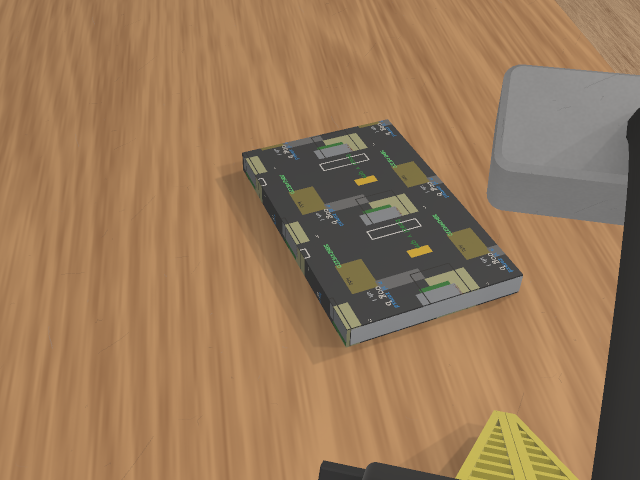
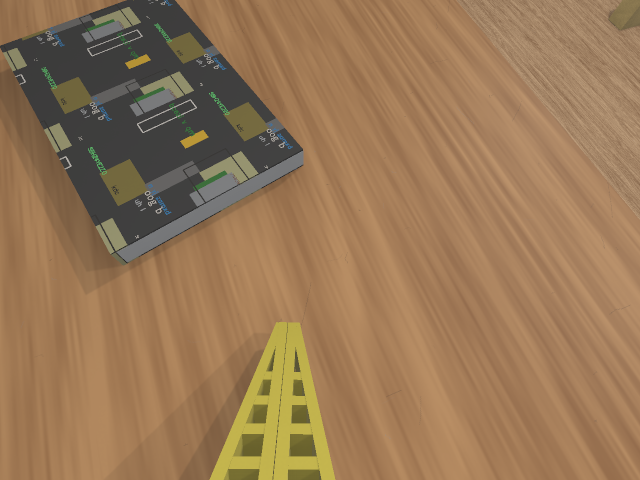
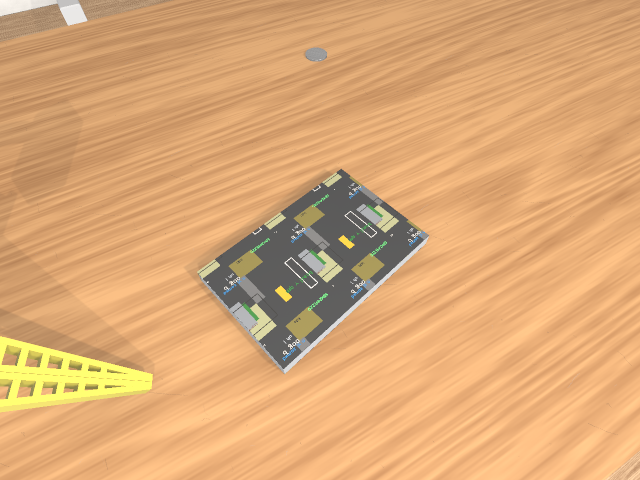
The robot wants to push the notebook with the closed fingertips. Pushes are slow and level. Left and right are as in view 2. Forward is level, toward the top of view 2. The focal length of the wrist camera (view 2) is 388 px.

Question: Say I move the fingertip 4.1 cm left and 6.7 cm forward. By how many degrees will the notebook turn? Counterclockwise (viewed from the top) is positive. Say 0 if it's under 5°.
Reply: 0

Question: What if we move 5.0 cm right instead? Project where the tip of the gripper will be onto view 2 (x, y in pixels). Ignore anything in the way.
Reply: (416, 333)
